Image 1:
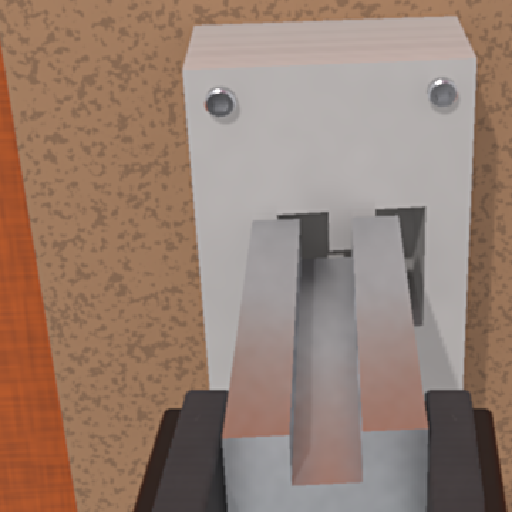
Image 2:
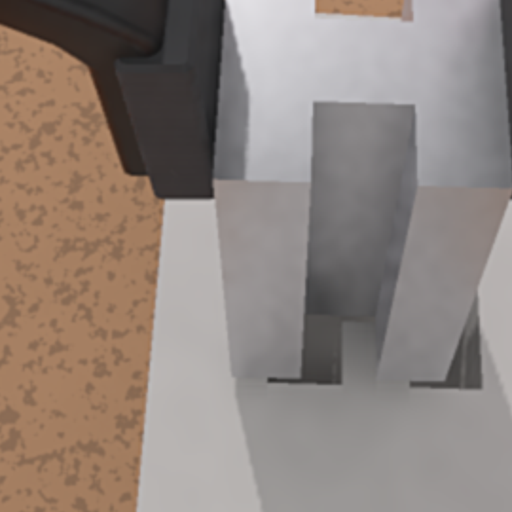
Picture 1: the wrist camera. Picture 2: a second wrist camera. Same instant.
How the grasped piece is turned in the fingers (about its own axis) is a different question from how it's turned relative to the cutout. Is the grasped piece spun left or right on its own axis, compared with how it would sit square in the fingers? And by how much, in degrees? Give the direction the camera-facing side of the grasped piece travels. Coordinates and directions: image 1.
0°
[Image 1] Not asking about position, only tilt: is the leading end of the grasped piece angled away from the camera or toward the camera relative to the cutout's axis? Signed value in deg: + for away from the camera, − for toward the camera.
2
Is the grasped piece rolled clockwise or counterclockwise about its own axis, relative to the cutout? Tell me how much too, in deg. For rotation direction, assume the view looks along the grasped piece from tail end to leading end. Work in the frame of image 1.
0°
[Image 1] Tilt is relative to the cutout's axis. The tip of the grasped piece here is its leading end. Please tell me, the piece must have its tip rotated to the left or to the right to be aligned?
To the left.
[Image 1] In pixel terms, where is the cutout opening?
[352, 272]
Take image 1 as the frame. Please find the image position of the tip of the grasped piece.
[327, 279]
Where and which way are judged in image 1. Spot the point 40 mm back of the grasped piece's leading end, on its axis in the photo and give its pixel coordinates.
[327, 473]
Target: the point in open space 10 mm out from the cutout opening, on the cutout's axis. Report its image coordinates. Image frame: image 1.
[356, 311]
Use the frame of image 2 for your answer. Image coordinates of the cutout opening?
[375, 285]
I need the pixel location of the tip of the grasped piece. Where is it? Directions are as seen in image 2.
[339, 281]
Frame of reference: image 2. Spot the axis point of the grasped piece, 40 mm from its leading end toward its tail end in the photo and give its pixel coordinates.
[360, 96]
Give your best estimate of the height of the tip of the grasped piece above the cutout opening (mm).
1 mm
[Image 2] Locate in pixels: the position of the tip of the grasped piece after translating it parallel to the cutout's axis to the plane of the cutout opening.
[338, 285]
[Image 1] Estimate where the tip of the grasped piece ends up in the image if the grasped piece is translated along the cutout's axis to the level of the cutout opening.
[327, 274]
